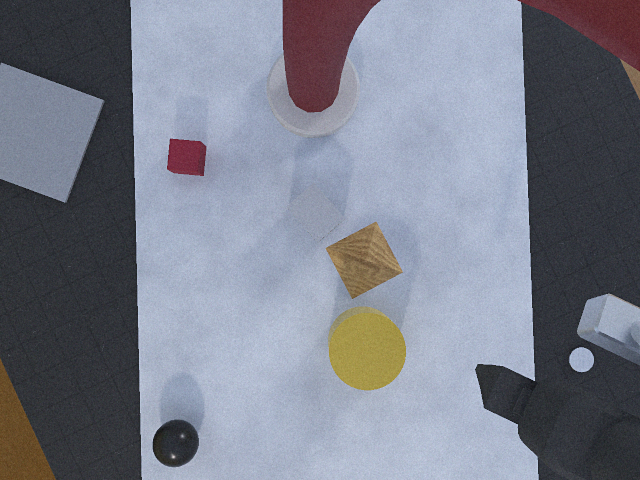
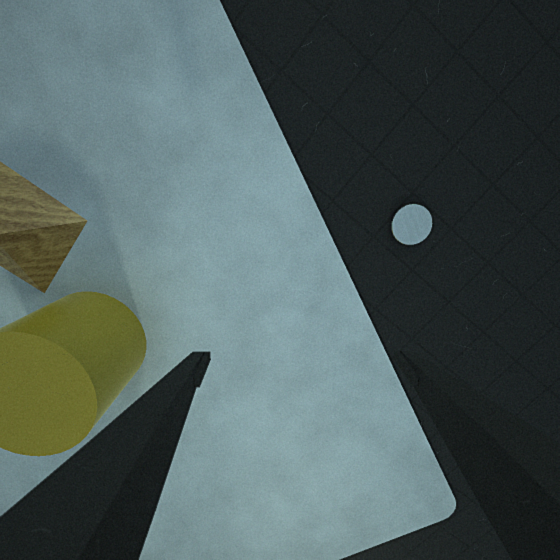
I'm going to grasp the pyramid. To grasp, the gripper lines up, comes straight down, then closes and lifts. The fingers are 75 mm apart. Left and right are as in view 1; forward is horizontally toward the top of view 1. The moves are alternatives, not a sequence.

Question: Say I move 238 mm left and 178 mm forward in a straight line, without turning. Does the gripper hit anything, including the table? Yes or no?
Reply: No

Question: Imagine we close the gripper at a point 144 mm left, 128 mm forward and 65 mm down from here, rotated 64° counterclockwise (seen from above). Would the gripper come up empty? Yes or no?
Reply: Yes

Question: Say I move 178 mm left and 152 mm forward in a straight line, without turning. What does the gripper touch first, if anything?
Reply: Nothing
